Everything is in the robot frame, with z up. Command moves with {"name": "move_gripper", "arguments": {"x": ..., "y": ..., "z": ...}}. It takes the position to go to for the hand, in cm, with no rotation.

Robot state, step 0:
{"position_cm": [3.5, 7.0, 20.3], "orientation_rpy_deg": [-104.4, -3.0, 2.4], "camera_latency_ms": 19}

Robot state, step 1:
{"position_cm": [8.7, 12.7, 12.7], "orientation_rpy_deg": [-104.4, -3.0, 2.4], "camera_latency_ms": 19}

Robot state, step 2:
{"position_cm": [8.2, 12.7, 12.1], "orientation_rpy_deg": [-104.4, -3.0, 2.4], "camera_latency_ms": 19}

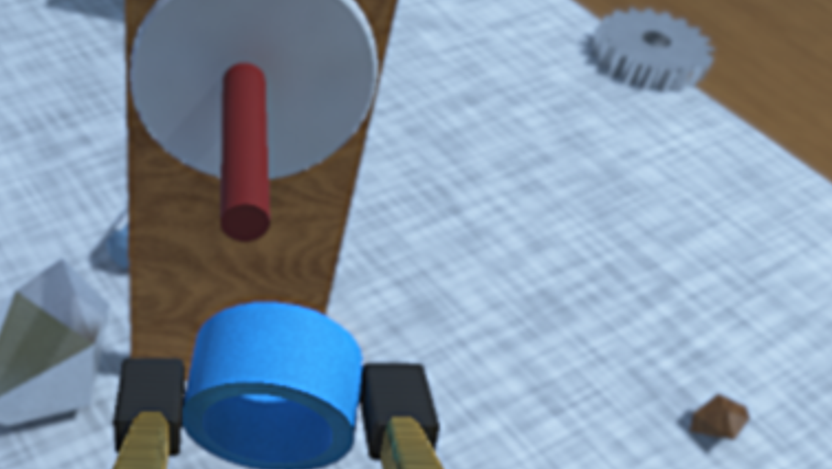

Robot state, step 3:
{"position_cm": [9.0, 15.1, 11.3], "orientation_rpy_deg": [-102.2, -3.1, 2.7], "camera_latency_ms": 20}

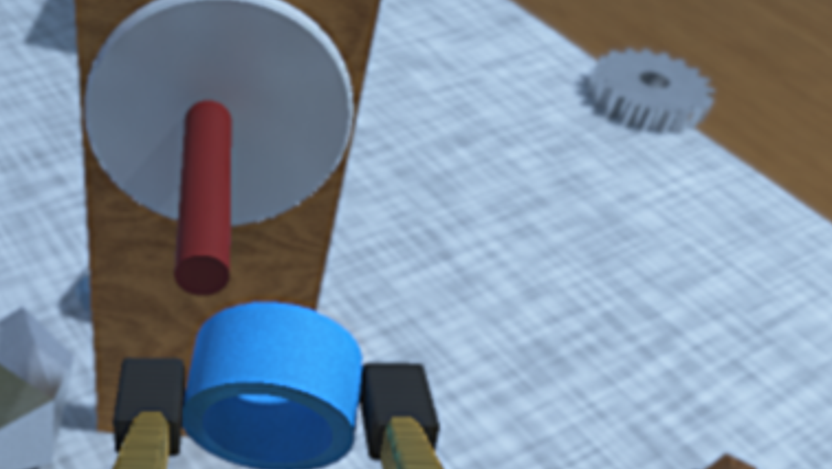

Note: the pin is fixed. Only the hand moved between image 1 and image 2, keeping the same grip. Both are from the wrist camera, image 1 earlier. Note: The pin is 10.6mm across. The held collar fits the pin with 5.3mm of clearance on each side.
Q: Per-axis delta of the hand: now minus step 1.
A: [0.3, 2.4, -1.4]
